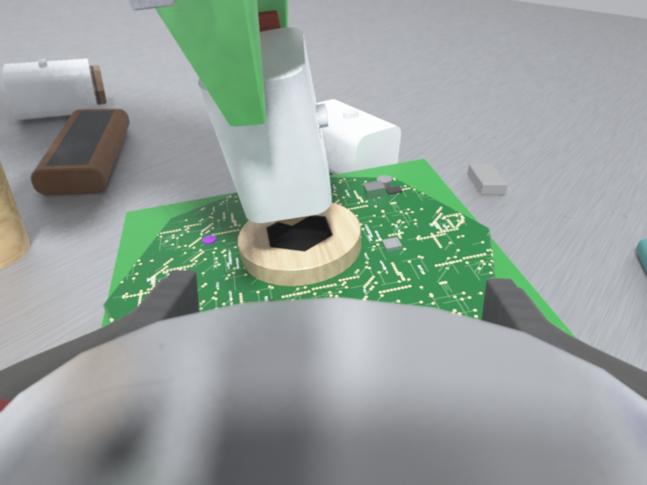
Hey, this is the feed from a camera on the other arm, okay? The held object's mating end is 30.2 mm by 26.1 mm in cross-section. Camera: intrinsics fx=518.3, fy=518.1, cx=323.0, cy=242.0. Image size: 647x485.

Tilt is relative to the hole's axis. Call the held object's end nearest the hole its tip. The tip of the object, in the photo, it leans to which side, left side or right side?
right
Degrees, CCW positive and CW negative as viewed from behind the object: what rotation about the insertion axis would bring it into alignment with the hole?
10°
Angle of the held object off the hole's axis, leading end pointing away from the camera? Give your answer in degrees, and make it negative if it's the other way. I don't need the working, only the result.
10
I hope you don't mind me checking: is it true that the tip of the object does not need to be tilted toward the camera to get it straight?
No
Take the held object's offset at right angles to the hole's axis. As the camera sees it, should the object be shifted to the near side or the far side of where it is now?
the far side
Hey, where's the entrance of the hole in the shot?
[298, 231]
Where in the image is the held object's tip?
[291, 201]
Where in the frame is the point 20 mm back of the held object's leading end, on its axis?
[281, 164]
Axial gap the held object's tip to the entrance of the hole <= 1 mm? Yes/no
No
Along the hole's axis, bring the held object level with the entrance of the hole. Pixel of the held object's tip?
[296, 234]
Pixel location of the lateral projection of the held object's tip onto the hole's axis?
[294, 199]
